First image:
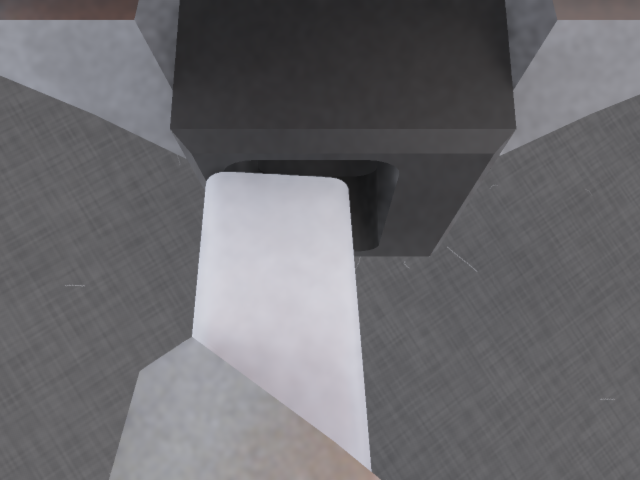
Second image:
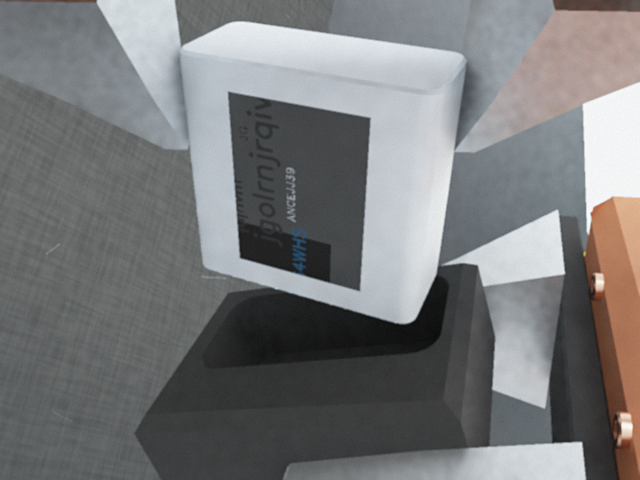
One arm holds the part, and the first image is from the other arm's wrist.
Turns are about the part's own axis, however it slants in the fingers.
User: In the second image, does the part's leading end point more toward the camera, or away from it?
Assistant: away
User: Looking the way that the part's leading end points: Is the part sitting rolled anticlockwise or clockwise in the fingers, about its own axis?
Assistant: clockwise
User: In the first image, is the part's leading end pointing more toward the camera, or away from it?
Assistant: away
